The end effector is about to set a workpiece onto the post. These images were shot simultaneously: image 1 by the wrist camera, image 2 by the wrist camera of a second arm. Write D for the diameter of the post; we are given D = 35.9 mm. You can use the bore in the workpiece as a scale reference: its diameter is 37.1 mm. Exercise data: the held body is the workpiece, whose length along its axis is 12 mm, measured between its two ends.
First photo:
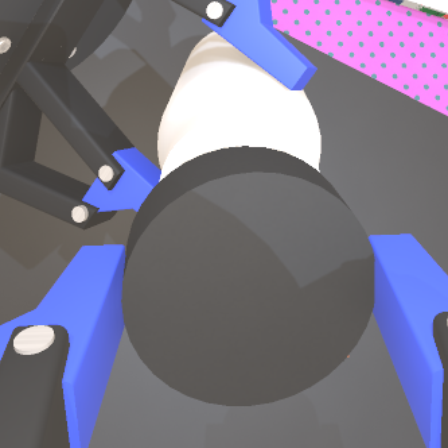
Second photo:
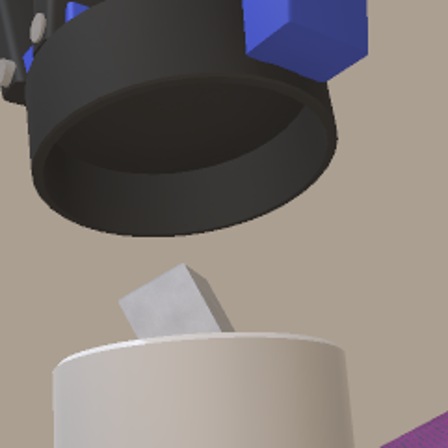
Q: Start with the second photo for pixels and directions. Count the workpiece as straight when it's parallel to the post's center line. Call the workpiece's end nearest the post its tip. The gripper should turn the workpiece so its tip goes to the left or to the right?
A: So the tip goes to the left.
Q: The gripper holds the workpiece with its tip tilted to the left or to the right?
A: The tip is tilted to the right.
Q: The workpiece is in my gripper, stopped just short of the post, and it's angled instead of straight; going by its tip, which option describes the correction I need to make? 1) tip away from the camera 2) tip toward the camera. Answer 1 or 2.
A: 1
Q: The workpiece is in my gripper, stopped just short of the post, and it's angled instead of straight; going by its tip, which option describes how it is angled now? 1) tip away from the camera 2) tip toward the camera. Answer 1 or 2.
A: 2
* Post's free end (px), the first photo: (240, 195)
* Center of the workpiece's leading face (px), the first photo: (241, 254)
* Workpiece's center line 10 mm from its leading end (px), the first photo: (250, 286)
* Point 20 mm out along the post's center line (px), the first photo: (241, 240)
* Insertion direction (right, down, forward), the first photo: [0.01, -0.21, 0.98]
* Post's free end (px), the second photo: (199, 361)
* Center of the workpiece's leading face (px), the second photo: (186, 171)
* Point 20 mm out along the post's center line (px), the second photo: (189, 209)
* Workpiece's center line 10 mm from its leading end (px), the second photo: (177, 105)
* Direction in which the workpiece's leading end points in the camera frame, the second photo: [0.14, 0.94, -0.30]
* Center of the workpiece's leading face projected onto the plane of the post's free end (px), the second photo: (198, 361)
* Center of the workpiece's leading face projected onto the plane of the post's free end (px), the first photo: (239, 194)
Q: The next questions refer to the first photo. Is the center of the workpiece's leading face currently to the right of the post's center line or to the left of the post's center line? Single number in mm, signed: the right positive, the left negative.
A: -0.1
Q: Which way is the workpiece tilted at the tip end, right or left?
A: Left
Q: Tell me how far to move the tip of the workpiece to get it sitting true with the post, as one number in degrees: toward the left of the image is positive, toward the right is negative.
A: -7°
